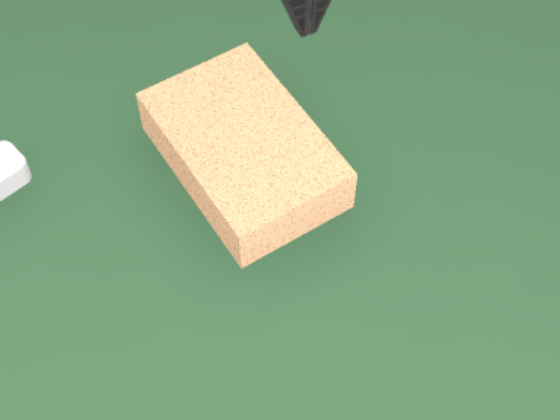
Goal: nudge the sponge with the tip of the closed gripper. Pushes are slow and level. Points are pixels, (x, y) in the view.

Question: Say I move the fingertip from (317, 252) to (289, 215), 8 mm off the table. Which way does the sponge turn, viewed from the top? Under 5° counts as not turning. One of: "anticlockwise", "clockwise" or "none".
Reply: none
